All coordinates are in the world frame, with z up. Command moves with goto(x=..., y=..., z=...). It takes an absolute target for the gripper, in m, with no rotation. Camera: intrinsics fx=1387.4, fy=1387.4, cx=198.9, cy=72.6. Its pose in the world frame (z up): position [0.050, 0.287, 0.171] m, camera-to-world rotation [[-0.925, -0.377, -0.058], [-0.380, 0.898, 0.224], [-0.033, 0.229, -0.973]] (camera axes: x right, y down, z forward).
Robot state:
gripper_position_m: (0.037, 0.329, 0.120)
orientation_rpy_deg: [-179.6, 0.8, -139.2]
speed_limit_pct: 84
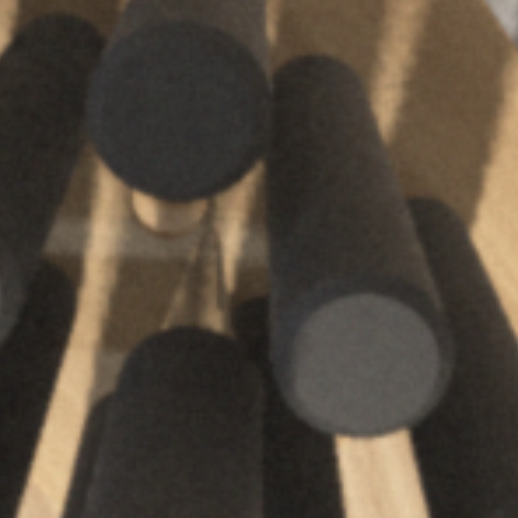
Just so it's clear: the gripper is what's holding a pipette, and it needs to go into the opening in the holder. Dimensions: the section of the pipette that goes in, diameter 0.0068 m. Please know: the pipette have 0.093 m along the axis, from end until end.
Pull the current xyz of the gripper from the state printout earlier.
(0.037, 0.329, 0.120)
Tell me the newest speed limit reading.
84%
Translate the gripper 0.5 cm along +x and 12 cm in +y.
goto(x=0.042, y=0.449, z=0.120)
